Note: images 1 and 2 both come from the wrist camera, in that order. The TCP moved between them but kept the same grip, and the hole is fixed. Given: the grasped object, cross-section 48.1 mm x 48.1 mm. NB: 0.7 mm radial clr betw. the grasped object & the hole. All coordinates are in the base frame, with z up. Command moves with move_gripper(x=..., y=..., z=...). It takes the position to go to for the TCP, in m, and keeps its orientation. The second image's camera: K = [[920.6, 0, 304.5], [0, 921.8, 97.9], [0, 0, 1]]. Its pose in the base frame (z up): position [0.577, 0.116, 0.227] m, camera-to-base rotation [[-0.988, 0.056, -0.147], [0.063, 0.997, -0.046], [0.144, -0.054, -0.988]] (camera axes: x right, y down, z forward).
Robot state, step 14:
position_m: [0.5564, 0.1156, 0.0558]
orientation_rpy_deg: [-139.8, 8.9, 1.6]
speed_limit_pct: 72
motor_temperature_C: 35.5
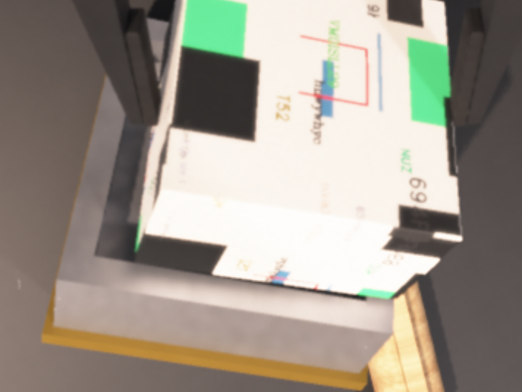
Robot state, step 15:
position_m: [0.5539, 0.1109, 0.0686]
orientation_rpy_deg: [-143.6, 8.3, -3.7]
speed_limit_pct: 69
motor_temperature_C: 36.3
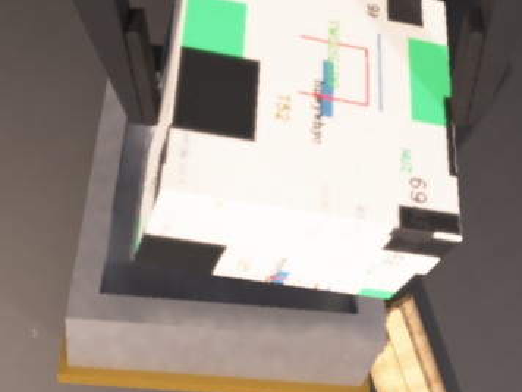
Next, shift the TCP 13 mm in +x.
move_gripper(x=0.5669, y=0.1109, z=0.0686)
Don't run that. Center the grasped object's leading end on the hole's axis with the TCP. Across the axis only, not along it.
move_gripper(x=0.5588, y=0.1075, z=0.0668)
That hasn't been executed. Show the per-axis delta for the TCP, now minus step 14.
[-0.0025, -0.0047, 0.0128]
